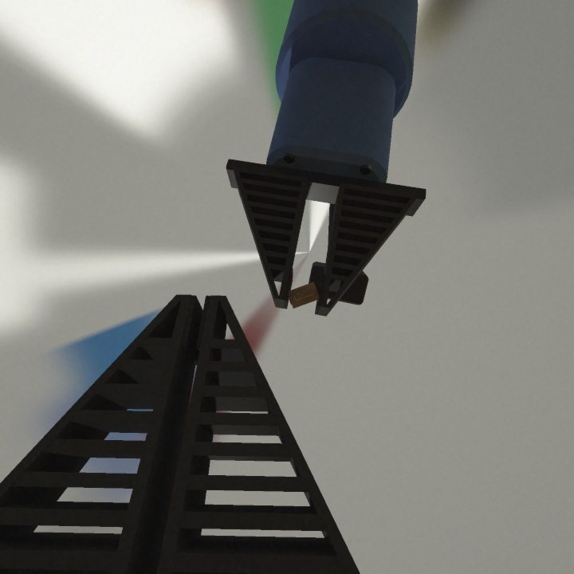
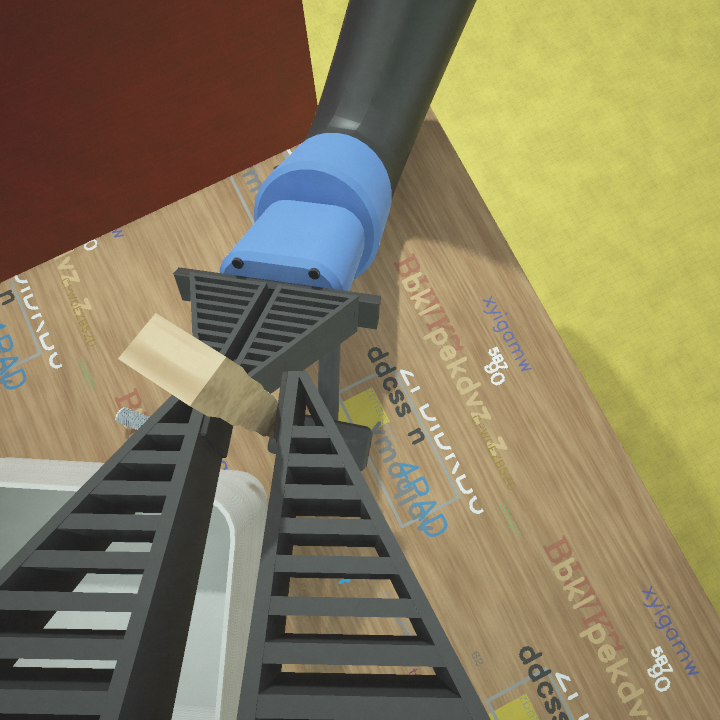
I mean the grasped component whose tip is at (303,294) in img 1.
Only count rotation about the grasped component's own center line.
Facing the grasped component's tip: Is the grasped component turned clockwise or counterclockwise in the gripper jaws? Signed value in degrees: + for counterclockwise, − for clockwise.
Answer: +30
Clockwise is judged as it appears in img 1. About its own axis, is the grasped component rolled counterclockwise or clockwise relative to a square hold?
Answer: counterclockwise
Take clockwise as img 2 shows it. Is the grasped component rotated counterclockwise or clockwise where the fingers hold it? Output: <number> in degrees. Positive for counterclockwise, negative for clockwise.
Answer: -30
